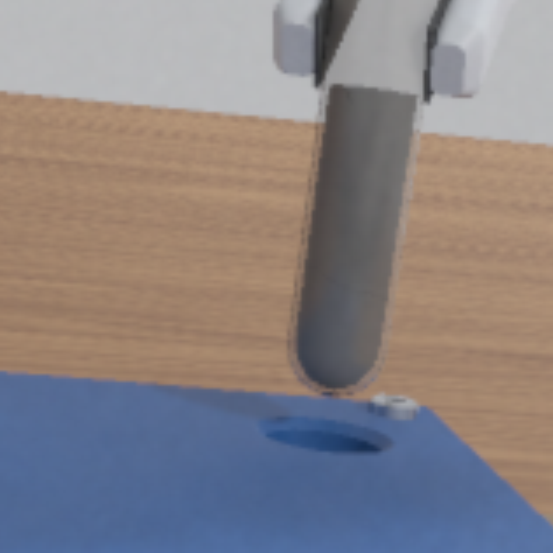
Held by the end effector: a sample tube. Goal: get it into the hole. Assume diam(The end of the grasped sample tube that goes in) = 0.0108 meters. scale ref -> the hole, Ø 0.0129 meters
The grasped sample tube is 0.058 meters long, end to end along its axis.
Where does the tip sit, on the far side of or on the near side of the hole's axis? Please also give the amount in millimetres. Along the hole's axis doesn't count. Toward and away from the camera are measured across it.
0.0 mm
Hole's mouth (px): (324, 434)
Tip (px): (330, 394)
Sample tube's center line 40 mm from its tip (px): (384, 12)
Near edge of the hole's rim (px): (322, 448)
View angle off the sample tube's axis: 78 degrees

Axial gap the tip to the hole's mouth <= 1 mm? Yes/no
No
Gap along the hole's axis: 4.5 mm
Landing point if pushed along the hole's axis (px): (324, 434)
